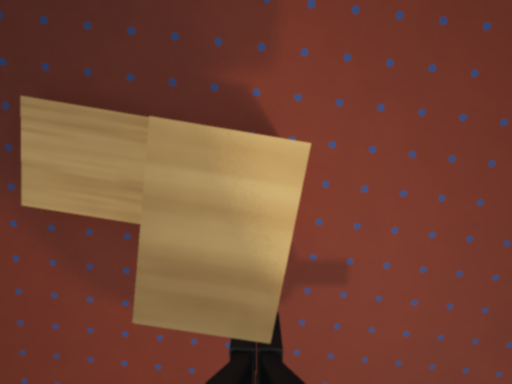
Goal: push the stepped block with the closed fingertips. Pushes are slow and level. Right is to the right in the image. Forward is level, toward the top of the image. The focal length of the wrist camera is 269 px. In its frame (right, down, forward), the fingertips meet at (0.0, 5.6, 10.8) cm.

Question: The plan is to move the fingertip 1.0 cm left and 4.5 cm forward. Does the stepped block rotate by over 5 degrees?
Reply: Yes.
